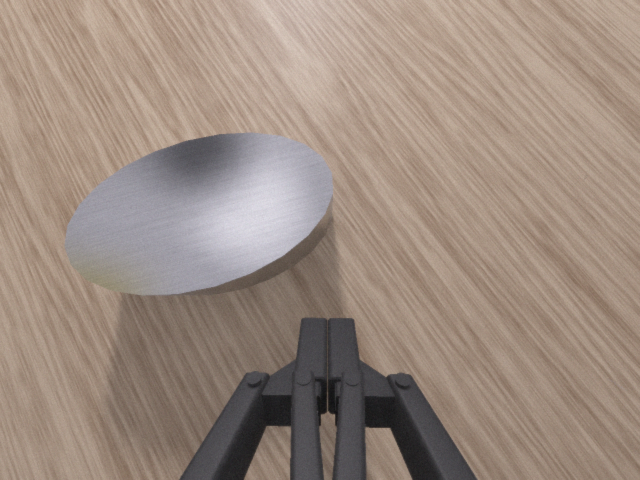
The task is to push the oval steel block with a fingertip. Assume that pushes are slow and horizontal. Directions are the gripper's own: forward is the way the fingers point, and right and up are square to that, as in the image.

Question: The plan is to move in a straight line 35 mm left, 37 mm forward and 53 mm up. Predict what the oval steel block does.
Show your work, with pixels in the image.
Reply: The push goes from [327, 333] to [253, 189].
In the image, it goes mostly up.
The center of mass is at [217, 221]. Projected to the push's height, it's at [214, 218].
The push's line passes right of the center of mass.
Pushing up, right of the center of mass, turns it counterclockwise.
Answer: It slides, and turns counterclockwise by about 30° (seen from above).

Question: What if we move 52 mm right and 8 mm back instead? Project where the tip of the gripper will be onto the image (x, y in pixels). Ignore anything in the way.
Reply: [464, 350]

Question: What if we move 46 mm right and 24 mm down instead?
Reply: [430, 375]
